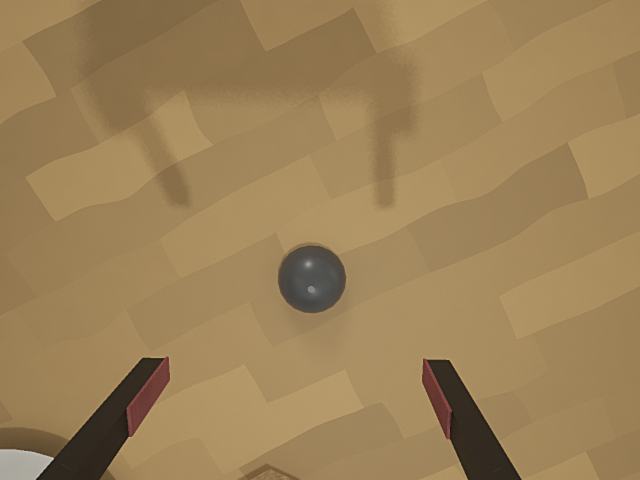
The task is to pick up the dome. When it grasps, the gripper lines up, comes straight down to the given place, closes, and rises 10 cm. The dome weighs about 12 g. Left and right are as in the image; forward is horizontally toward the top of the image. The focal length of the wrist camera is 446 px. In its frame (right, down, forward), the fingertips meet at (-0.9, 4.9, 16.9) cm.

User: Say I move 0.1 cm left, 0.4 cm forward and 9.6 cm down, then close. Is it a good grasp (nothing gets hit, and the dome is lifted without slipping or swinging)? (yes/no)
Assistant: no

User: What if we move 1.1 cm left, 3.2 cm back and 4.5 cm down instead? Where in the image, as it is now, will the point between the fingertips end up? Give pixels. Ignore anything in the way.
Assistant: (279, 386)

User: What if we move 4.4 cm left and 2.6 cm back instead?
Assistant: (185, 430)
